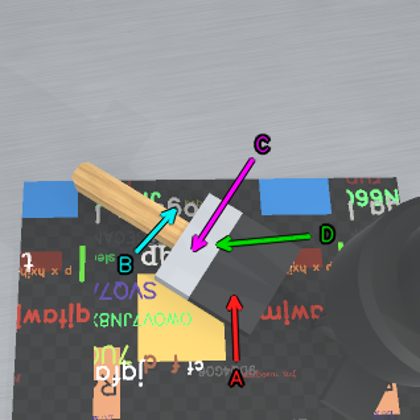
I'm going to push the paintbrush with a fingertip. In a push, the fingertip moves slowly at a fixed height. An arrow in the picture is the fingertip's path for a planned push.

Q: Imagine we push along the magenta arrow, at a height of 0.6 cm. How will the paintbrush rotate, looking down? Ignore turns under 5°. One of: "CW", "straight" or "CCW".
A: straight
